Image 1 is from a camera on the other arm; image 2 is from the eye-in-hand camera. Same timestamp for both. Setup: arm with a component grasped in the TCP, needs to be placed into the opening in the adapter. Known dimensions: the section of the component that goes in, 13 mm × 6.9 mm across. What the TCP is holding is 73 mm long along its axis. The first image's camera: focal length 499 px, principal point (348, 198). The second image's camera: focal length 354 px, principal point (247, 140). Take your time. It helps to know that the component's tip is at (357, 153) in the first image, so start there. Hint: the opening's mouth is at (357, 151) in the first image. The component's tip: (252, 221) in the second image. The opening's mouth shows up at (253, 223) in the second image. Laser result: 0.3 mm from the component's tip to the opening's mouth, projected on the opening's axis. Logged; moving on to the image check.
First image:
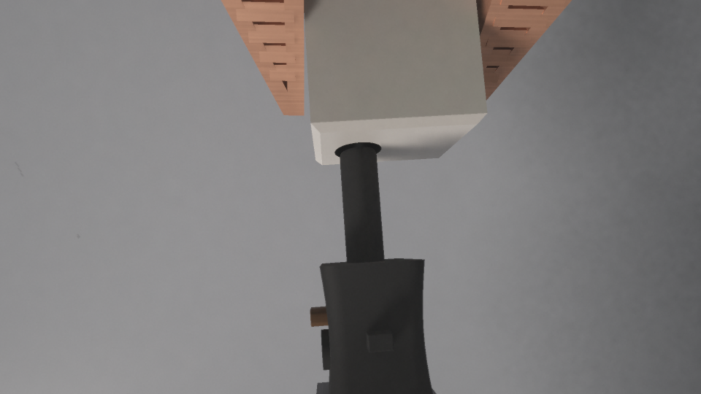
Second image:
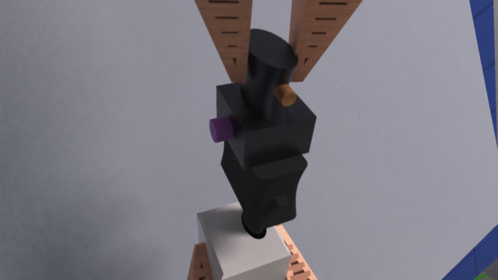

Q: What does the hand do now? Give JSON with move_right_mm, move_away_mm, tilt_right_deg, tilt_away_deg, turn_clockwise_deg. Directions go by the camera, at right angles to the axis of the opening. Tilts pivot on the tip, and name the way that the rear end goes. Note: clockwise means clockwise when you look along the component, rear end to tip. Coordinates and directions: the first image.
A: {"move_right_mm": 0.1, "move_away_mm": -0.9, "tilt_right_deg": 0, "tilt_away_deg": 0, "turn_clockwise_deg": 0}
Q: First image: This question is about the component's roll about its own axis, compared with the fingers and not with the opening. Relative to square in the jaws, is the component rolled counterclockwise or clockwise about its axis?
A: Counterclockwise
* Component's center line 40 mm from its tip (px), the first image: (373, 374)
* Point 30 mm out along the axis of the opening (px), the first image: (369, 316)
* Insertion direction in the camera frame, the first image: [-0.07, -0.99, 0.11]
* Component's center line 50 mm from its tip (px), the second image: (262, 119)
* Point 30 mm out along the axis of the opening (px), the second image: (258, 169)
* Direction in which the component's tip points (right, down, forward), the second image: [-0.05, 0.75, 0.66]
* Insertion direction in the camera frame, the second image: [-0.05, 0.75, 0.66]
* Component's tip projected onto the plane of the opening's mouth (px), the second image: (252, 221)
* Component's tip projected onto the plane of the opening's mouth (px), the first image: (357, 152)
